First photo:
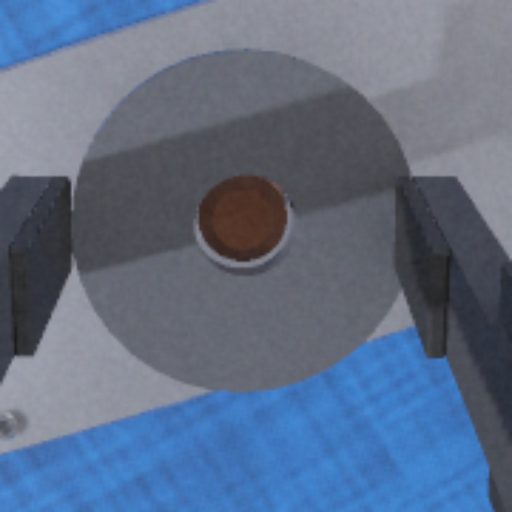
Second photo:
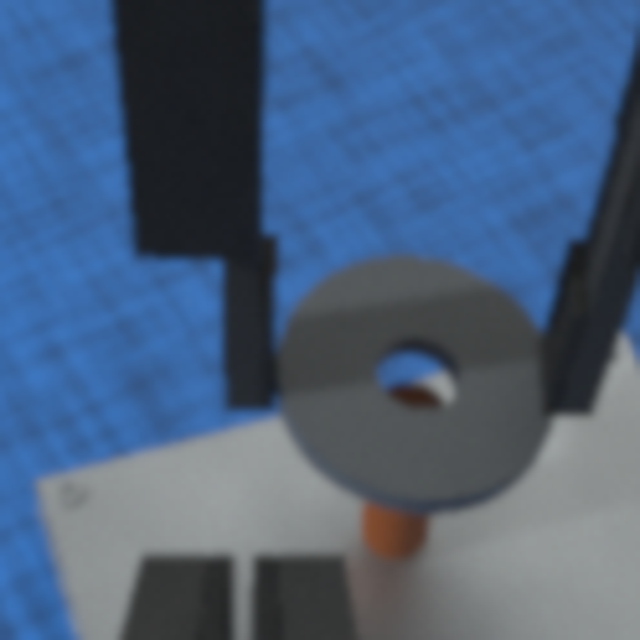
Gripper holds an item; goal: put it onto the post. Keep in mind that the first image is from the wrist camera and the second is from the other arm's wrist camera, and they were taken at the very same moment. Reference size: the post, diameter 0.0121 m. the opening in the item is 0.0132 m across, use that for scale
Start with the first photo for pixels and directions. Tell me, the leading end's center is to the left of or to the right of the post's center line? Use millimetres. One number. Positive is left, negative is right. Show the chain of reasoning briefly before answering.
Leading end at (242, 219), post at (242, 220)
Gap along the axis ≈ 3.7 mm
Pushed straight on, it lands at (242, 214)
Its miss has a component of 0.0 px left
Scale that way ≈ 7.46 px/mm
Offset = 0.0 / 7.46 = 0.0 mm
Final answer: 0.0
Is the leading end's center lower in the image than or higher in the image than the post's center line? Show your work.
Leading end at (242, 219), post at (242, 220)
Gap along the axis ≈ 3.7 mm
Pushed straight on, it lands at (242, 214)
Its miss has a component of 5.5 px toward the top of the picture
Scale that way ≈ 7.35 px/mm
Offset = 5.5 / 7.35 = 0.7 mm
Final answer: Higher
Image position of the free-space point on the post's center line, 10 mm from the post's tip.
(242, 232)
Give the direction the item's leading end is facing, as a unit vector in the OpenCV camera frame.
[-0.11, -0.07, 0.99]
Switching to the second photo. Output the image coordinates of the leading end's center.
(413, 389)
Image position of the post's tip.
(411, 406)
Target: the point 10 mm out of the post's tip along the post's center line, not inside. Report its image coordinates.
(416, 371)
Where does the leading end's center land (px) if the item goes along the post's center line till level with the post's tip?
(411, 402)
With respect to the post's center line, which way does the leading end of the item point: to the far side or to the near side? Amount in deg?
0°
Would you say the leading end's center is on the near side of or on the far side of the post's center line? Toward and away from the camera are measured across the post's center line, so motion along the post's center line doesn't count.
Far side
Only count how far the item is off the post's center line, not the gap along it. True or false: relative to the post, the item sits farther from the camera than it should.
True
